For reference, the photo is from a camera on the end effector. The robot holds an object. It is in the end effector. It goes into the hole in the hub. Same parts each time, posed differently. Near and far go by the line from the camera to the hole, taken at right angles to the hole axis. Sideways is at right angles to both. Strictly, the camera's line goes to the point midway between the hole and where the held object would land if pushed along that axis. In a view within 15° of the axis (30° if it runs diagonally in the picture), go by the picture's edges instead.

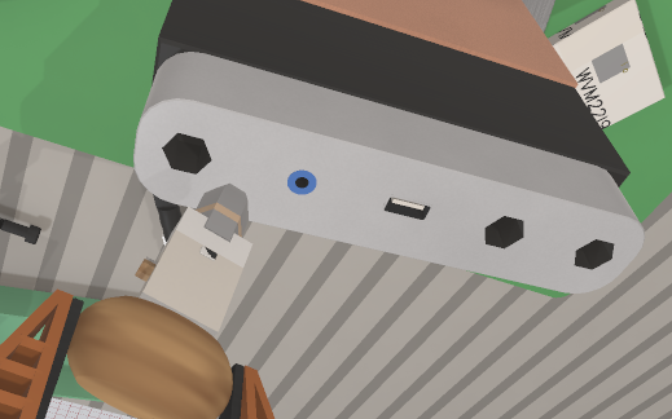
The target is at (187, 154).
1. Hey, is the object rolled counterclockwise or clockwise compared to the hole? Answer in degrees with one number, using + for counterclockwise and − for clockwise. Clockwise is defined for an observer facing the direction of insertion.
-15

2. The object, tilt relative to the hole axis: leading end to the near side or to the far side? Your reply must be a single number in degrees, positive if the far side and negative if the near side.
-4

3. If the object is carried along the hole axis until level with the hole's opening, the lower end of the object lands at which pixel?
(239, 133)

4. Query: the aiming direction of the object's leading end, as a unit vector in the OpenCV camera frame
[0.18, -0.70, 0.69]

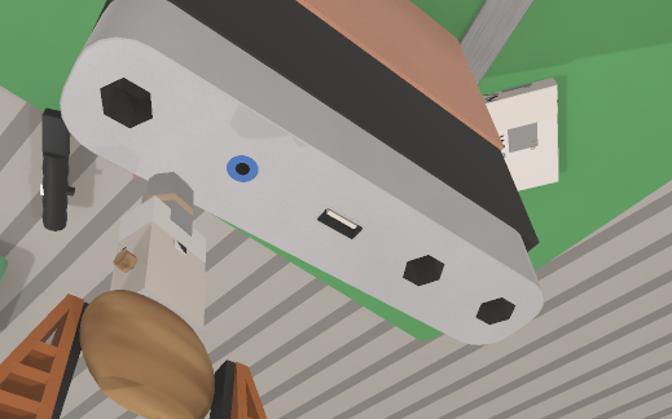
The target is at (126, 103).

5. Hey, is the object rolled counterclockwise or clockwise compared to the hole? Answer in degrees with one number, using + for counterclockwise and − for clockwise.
-20

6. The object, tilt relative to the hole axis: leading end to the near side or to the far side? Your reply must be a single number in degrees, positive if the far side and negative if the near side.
-1

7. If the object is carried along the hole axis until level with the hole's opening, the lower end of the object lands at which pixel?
(180, 137)

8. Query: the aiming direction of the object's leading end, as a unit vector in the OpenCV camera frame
[-0.10, -0.74, 0.66]

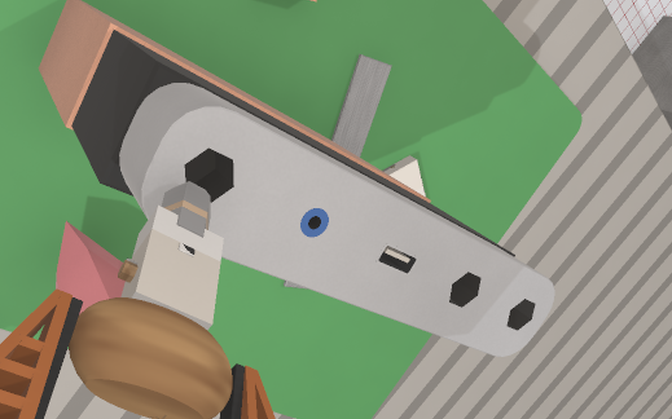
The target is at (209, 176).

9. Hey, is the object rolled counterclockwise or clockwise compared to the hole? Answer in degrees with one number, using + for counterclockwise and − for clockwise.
0

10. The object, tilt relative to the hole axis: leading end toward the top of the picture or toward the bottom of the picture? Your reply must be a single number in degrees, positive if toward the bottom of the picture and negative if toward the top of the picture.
-15

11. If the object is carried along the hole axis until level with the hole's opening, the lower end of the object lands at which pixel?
(187, 192)

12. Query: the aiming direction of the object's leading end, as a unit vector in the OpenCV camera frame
[-0.03, -0.71, 0.71]

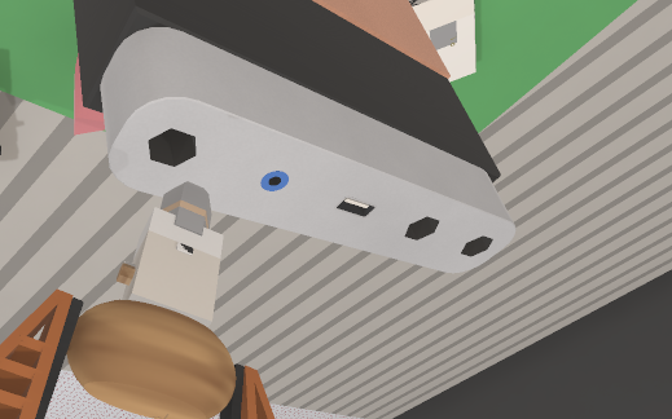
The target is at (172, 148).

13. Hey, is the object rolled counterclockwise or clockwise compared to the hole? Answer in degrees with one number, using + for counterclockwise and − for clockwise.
5

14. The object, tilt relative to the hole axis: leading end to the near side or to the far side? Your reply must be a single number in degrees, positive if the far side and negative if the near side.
13

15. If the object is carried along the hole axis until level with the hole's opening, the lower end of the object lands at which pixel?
(177, 132)

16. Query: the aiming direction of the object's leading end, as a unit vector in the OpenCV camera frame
[-0.03, -0.71, 0.71]

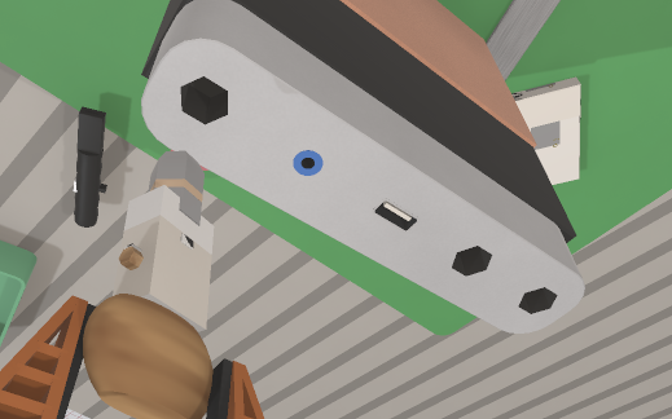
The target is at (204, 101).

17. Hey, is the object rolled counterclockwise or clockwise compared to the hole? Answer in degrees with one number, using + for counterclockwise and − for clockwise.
-24

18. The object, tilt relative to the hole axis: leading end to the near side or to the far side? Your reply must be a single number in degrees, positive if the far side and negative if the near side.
-12

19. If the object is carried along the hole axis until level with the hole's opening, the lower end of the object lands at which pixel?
(195, 97)

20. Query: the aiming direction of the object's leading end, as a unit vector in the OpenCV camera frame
[-0.03, -0.84, 0.54]
